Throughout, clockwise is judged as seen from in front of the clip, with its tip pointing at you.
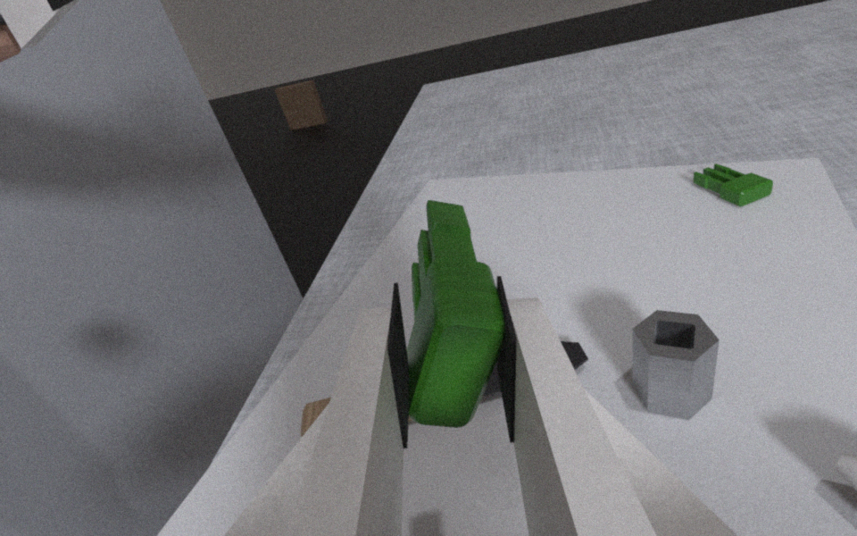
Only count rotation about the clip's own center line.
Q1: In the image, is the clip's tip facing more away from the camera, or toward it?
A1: Away
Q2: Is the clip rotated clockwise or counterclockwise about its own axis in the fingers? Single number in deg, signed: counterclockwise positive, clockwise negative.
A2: 17
